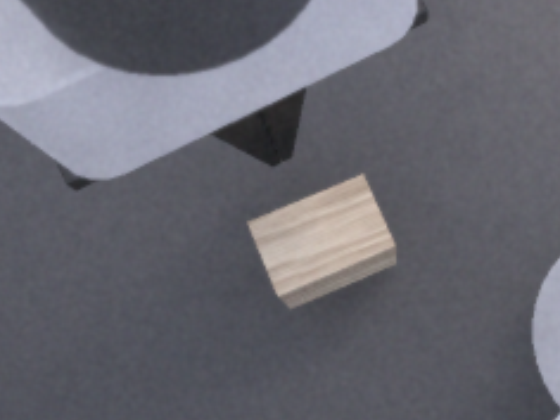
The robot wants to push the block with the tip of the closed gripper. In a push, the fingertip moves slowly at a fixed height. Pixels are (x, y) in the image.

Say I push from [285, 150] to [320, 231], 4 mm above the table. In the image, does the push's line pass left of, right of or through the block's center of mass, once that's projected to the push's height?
Through it

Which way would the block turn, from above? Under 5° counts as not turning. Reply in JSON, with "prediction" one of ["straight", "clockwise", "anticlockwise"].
{"prediction": "straight"}
